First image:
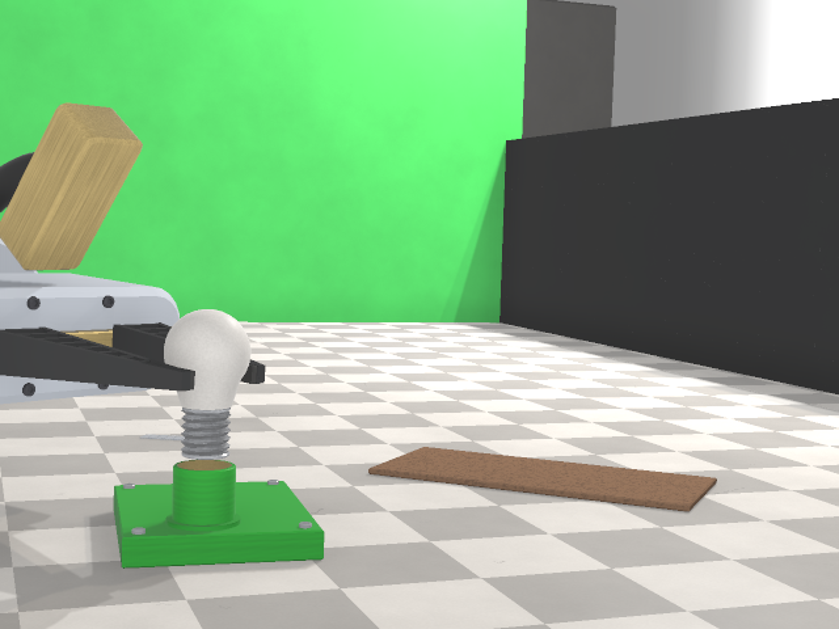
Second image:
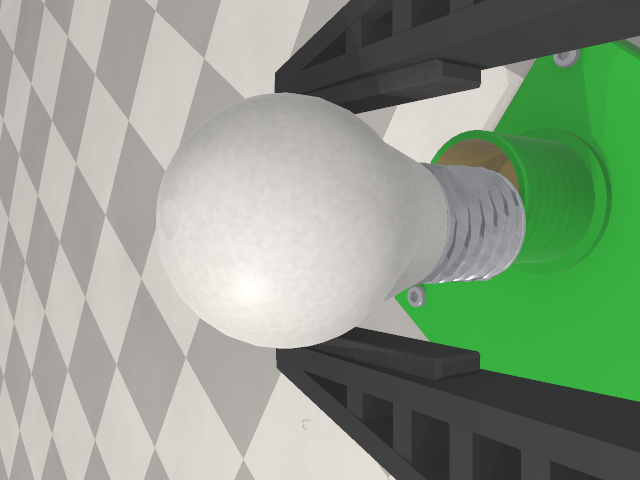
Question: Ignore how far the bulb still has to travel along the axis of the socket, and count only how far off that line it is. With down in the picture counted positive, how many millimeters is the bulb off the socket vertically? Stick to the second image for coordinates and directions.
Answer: 4.0 mm

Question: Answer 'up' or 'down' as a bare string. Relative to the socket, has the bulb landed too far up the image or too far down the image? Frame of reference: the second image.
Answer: down

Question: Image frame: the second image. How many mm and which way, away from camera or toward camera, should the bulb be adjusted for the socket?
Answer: 4.2 mm away from the camera.

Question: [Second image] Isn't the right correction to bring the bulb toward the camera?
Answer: No
